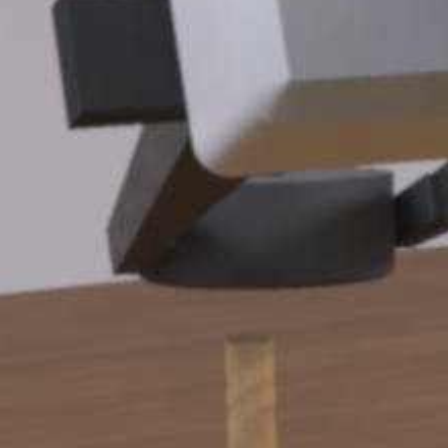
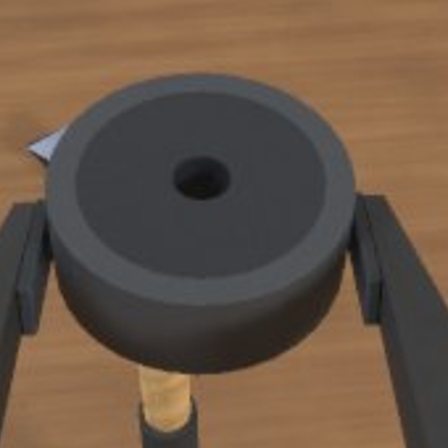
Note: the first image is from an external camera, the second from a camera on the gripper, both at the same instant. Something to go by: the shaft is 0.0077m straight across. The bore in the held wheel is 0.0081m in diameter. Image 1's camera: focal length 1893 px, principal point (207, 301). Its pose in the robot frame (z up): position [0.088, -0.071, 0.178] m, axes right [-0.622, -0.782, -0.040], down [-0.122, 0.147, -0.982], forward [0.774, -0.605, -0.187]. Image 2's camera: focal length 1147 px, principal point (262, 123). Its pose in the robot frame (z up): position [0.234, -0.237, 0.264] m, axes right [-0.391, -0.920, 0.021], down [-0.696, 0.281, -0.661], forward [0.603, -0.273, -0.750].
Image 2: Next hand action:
Swing the held wheel's top 3.1 deg to the near side, pivoting on its bottom. Move the held wheel 6.6 mm left and 7.5 mm to the near side. Then slide it straight on.
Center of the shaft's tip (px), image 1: (248, 339)
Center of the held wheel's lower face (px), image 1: (266, 275)
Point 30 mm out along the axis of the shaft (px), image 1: (242, 156)
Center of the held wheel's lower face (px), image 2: (200, 253)
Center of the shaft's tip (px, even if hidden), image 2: (160, 331)
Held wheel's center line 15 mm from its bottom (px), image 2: (201, 186)
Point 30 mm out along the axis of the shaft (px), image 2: (150, 210)
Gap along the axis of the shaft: 8.8 mm
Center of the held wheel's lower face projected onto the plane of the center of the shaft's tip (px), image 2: (201, 286)
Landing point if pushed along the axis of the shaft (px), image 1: (268, 327)

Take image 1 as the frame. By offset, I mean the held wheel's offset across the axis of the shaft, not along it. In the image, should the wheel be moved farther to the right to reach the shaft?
No

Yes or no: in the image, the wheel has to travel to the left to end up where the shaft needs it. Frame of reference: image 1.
Yes

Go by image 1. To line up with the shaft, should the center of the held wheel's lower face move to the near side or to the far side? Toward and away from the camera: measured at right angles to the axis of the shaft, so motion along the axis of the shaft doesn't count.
Near side

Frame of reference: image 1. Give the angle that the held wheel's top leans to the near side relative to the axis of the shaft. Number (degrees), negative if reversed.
-3.6

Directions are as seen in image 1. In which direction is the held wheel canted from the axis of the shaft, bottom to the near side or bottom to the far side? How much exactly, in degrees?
Near side, 3.6 deg
